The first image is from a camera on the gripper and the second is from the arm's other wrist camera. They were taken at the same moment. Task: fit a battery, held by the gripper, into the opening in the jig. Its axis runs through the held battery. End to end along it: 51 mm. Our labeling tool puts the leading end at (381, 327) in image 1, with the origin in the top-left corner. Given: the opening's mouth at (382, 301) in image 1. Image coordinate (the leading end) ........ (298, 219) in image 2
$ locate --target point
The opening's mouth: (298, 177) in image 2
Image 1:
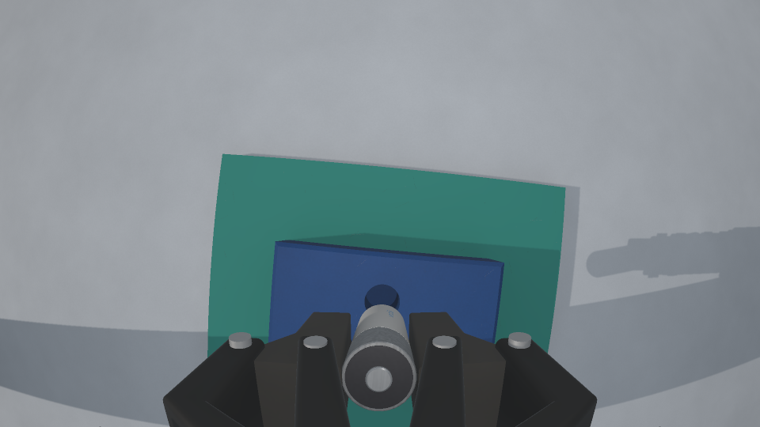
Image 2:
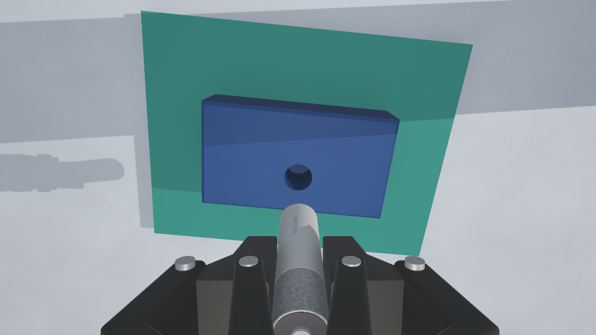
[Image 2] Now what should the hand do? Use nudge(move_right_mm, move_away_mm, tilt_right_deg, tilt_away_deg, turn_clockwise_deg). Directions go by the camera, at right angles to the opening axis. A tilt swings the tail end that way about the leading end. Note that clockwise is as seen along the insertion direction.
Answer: nudge(-0.8, 0.1, -1, -2, 0)
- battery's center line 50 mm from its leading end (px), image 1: (378, 378)
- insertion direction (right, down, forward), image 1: [-0.01, 0.04, 1.00]
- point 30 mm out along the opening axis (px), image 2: (297, 203)
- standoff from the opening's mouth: 43.5 mm
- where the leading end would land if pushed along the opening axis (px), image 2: (299, 177)
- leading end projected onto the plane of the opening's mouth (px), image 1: (380, 302)
